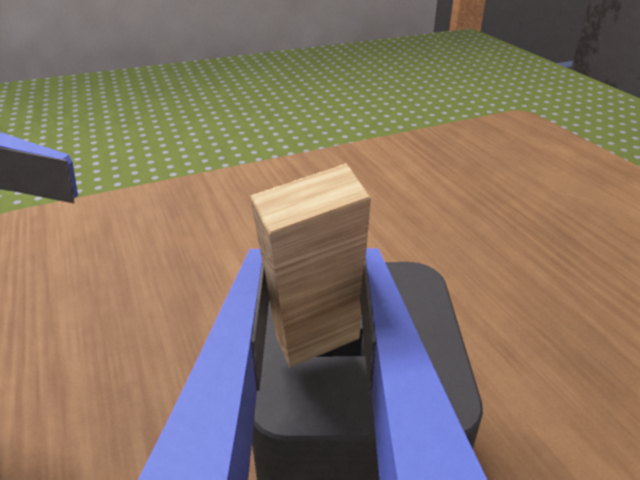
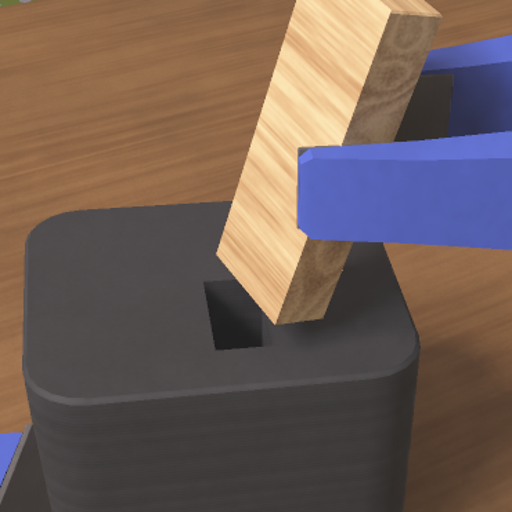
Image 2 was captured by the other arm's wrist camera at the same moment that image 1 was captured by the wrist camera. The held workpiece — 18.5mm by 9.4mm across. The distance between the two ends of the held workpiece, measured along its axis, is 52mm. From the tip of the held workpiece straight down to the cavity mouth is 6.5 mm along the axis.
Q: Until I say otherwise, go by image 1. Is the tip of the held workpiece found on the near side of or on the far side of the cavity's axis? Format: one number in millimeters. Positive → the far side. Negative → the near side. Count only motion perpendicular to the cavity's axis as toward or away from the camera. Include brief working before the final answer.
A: Image 1: leading end at (317, 337), cavity at (327, 342)
Image 2: leading end at (268, 287), cavity at (239, 312)
Let g be the gap along the axis, d the offset away from image 1's camera, and s the offset to the right in image 1
s ≈ -2.6 mm
In image 1 it looks 1.1 mm out along the axis: 0.69 g + 0.73 d + 0.01 s = 1.1
In image 2 it looks 4.7 mm across the axis (right is positive): -1.0 d - 0.1 s = 4.7
Solving: g = 6.3 mm, d = -4.4 mm
=> -4.4
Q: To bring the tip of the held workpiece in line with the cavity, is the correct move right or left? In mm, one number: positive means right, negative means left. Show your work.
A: Leading end at (317, 337), cavity at (327, 342)
Gap along the axis ≈ 6.5 mm
Pushed straight in, it lands at (317, 355)
Its miss has a component of 10.1 px left
Scale that way ≈ 3.86 px/mm
Offset = 10.1 / 3.86 = 2.6 mm
=> +2.6
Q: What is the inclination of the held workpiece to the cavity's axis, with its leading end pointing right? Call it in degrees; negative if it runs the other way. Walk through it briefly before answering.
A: Leading end at (317, 337)
50 mm back along its center line: (310, 204)
If it were straight, that would be at (315, 155)
The difference has a component of 4.3 px left
At about 5.44 px/mm, that's 4.3 / 5.44 = 0.8 mm
Its back end leans asin(0.8 / 50) = 1° that way, so its leading end points right
=> +1
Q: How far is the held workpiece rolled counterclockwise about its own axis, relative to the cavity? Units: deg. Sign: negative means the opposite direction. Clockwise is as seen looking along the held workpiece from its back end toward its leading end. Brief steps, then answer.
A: Across its leading end, its midline runs from (282, 351) to (350, 323)
Matched to the cavity, that would run from (280, 338) to (354, 336)
So it's rolled about 24° counterclockwise
=> +24
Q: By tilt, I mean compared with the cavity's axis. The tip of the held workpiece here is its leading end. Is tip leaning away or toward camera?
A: away
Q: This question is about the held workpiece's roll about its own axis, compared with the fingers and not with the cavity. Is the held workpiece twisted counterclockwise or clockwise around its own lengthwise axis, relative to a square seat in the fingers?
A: Counterclockwise
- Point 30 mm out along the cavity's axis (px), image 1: (328, 251)
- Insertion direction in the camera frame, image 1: [0.00, 0.81, 0.59]
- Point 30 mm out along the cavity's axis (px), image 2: (235, 150)
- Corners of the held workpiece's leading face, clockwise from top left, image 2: (215, 255), (263, 251), (322, 320), (274, 326)
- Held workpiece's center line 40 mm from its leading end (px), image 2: (348, 62)
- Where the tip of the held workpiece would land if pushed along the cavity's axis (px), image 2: (268, 319)
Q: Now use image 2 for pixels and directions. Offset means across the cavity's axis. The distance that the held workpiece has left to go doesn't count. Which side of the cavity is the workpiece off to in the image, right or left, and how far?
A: Right, 4.8 mm
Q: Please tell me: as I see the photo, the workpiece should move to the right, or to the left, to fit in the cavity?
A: To the left
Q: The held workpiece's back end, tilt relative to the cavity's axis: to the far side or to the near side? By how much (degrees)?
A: Far side, 1°
